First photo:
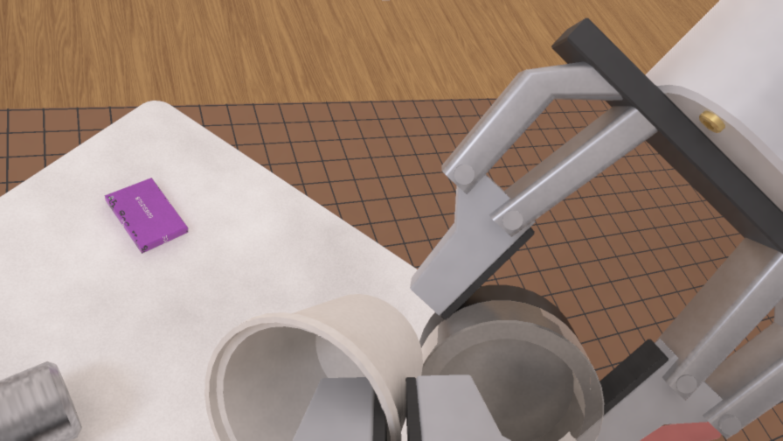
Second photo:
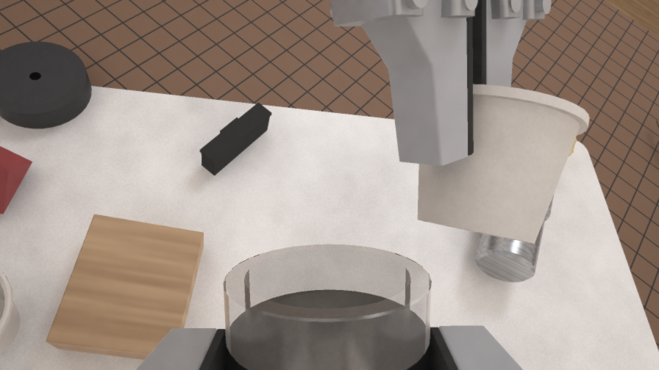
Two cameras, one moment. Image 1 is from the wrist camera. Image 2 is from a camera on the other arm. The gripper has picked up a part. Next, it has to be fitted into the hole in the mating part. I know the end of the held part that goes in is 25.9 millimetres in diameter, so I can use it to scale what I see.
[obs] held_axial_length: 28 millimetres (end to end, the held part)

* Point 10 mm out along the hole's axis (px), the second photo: (327, 227)
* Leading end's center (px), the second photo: (473, 231)
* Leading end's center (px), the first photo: (366, 351)
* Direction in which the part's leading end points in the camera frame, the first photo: [0.39, -0.21, 0.90]
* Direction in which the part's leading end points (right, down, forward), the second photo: [-0.20, 0.98, -0.04]
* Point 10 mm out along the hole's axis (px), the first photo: (511, 436)
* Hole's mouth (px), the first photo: (506, 409)
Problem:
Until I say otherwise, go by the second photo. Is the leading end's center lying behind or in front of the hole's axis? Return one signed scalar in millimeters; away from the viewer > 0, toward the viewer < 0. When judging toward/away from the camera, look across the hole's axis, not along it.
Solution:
14.7
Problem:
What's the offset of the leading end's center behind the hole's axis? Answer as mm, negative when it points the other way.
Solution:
14.7
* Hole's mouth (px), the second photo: (327, 273)
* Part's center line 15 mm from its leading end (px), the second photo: (486, 167)
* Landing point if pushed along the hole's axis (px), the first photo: (370, 338)
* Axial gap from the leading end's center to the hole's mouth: 6.4 mm
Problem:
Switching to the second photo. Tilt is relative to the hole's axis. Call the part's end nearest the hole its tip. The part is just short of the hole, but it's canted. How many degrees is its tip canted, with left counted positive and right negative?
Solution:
+10°
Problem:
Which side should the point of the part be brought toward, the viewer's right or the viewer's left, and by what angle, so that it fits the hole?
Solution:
The viewer's right, 10°
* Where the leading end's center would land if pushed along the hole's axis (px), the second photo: (472, 258)
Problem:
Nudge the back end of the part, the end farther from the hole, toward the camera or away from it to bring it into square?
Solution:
Toward the camera
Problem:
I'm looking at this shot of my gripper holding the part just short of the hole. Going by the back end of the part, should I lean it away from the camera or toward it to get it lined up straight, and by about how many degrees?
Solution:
Toward the camera, 14°
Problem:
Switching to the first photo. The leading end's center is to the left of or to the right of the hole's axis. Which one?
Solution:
Left
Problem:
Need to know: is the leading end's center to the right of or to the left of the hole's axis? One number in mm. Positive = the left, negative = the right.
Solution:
31.2
